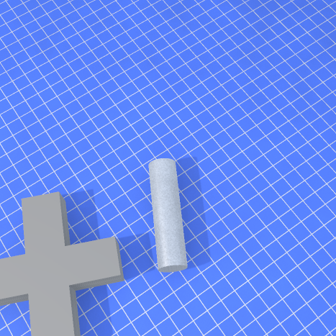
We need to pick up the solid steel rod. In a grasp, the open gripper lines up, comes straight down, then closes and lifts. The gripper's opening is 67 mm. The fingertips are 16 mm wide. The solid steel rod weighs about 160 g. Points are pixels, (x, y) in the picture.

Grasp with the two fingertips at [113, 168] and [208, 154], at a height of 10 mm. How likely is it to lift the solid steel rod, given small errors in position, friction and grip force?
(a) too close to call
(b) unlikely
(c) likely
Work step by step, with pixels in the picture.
Way in: clear.
The fingers overlap it by 9 mm from their tips.
Width at the pads: 18 mm
Once gripped, the pads press on it about 5° from head-on.
Weight: about 160 g
Center of mass: [167, 214], 35 mm horizontally from the middle of where it's gripped
The pads can hold that.
Answer: c
